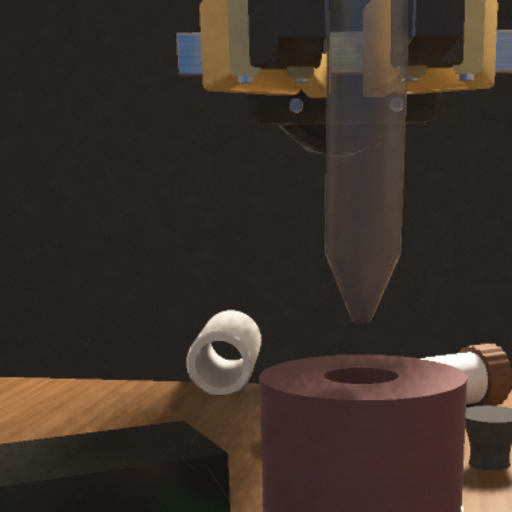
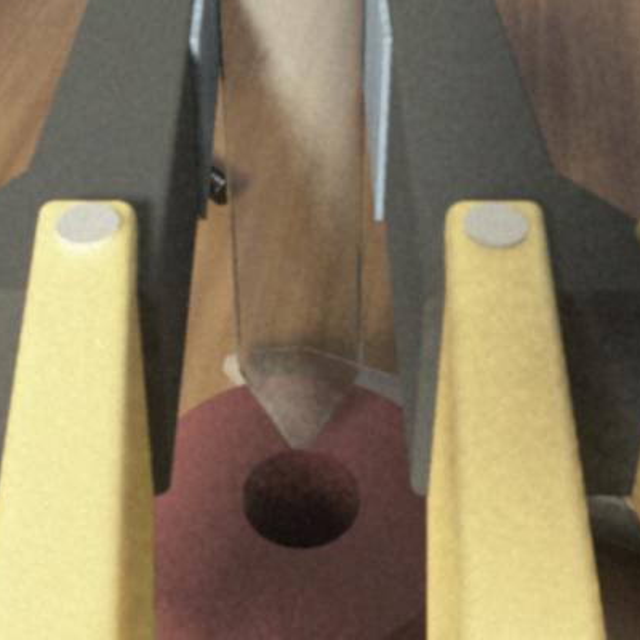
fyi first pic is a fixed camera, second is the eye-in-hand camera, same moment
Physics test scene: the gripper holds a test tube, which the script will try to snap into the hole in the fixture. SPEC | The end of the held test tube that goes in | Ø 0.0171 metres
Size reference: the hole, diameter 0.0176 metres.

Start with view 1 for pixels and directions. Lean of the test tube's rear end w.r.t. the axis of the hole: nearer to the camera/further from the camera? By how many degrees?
nearer, 1 degree

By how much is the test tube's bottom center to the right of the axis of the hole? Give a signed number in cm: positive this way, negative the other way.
-0.01

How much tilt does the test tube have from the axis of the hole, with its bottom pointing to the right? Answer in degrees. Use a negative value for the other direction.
-1
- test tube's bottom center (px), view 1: (361, 321)
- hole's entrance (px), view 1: (361, 375)
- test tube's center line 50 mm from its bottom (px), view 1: (366, 87)
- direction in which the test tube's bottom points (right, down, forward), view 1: [-0.01, 0.94, 0.33]
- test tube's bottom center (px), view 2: (301, 437)
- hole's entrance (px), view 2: (301, 497)
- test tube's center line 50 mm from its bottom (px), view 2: (294, 145)
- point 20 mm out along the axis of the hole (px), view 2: (300, 400)
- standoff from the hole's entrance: 1.27 cm
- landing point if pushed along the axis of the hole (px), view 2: (301, 497)
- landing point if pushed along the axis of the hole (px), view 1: (360, 375)

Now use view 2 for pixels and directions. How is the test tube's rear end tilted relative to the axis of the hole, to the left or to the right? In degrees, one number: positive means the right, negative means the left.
-1
